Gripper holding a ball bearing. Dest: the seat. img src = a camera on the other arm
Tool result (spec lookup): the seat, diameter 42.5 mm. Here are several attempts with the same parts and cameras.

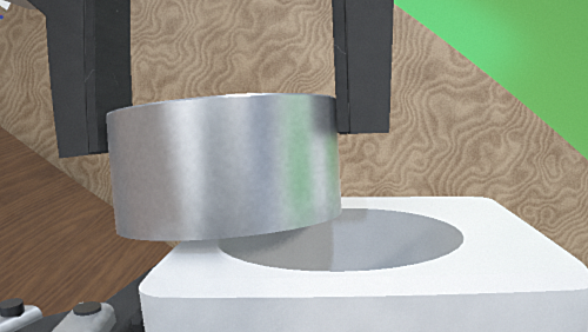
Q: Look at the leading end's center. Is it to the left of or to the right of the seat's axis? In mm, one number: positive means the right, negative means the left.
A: -20

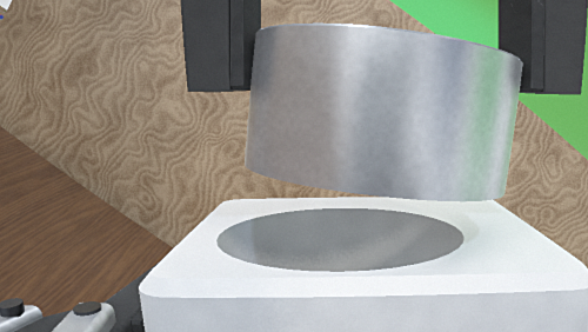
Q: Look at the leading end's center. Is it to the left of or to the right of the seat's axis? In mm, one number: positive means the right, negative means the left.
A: 6

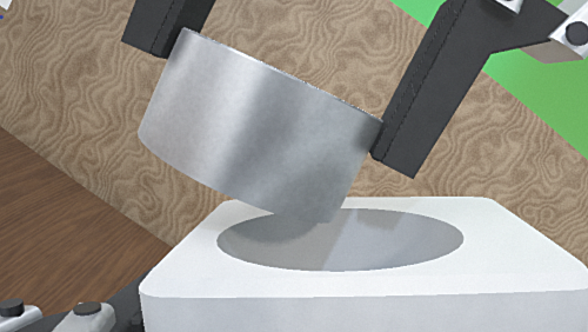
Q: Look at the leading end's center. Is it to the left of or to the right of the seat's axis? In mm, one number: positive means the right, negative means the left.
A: -18

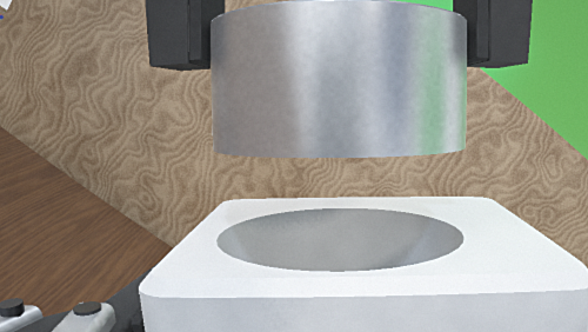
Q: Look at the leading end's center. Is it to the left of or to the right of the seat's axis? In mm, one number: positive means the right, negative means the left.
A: 0

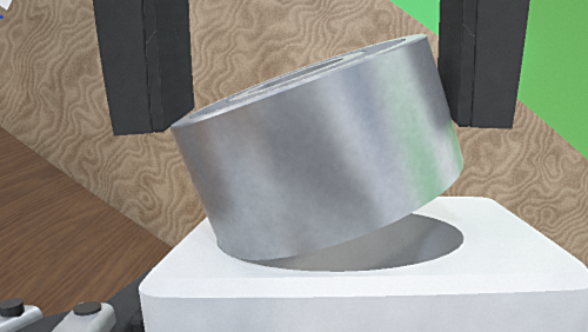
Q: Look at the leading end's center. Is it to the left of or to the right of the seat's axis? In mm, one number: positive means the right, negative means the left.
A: 0

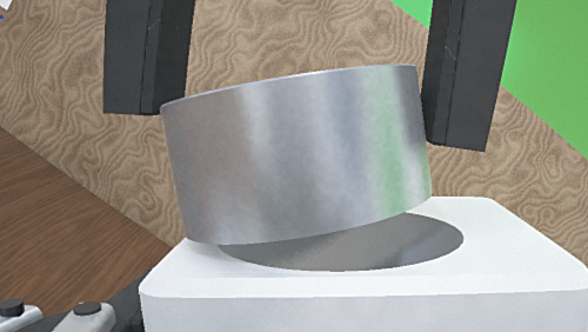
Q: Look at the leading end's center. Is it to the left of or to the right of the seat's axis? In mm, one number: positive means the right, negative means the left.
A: -6
